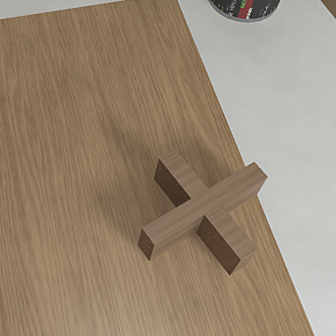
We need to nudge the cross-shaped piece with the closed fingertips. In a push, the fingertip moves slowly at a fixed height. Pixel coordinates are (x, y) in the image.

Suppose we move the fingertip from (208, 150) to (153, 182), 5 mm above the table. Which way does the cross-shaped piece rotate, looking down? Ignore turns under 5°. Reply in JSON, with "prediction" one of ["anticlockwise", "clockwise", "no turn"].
{"prediction": "anticlockwise"}
